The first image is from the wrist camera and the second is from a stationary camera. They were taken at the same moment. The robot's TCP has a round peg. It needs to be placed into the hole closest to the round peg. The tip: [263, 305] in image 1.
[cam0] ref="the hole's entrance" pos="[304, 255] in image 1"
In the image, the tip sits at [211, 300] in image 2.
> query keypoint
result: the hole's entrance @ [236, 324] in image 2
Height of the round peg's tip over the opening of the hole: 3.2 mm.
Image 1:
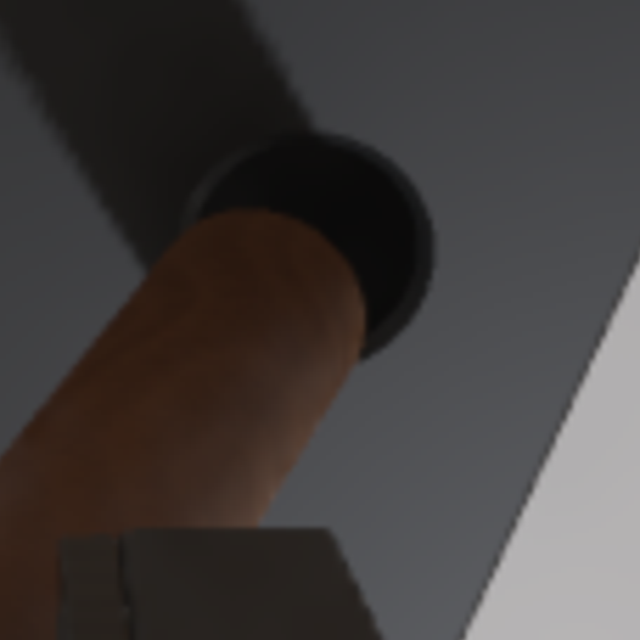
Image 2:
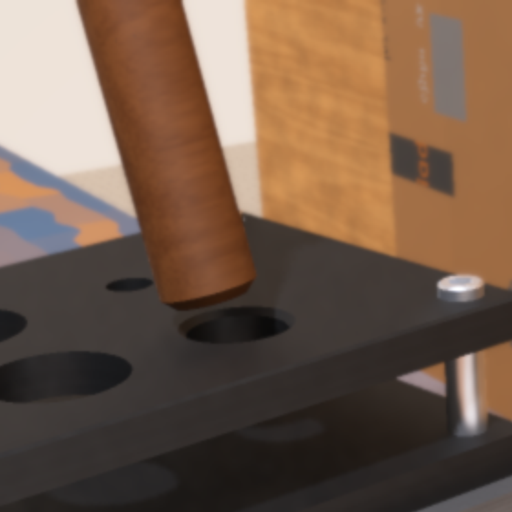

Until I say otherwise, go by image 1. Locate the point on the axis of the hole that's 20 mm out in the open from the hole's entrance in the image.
[298, 407]
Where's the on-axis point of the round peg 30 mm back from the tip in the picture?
[95, 544]
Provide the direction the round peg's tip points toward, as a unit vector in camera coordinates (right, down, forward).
[0.34, -0.48, 0.81]
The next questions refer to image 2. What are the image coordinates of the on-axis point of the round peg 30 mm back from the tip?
[141, 45]
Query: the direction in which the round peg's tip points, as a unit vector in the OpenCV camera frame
[0.24, 0.94, 0.23]
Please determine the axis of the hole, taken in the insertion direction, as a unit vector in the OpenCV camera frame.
[0.06, 0.93, 0.36]
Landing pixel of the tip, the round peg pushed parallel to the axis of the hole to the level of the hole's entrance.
[214, 326]
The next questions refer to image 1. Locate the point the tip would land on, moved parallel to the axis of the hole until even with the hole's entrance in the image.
[264, 282]
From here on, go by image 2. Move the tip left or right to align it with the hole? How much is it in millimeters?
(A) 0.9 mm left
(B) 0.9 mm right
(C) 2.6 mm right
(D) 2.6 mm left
C
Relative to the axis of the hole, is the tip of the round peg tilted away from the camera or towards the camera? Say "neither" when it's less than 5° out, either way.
towards
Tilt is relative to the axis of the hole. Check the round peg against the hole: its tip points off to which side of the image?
Right
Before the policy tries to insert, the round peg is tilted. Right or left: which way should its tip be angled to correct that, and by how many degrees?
Left, 10 degrees
